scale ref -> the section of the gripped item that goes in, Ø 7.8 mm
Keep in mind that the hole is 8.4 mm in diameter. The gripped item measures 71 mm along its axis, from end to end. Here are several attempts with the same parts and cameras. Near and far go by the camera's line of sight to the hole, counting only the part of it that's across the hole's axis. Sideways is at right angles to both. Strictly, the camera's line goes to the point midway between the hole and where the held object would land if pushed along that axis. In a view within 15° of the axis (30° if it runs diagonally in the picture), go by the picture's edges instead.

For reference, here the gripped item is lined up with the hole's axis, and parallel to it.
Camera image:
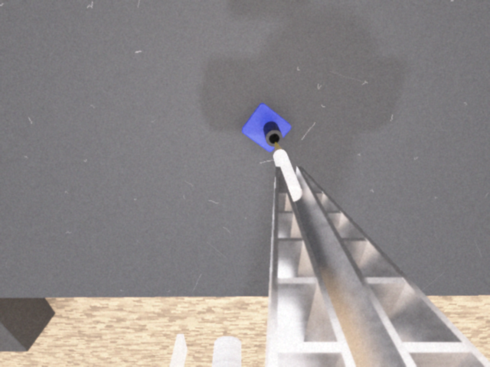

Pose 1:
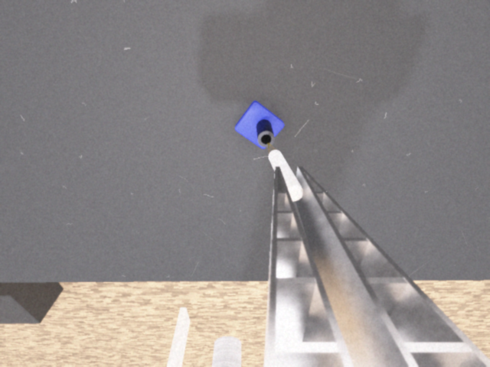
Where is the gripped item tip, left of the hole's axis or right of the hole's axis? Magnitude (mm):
1 mm right
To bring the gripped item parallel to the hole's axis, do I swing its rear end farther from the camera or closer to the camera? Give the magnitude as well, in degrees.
4° farther
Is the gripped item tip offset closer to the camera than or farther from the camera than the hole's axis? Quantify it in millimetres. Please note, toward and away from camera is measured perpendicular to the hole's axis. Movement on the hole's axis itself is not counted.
1 mm closer
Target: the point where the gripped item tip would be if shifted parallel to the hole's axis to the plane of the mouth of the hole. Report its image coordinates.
(267, 137)
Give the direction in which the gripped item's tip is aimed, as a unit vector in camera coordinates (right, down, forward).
[-0.09, -0.49, 0.87]
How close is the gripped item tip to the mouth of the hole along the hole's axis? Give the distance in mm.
11 mm
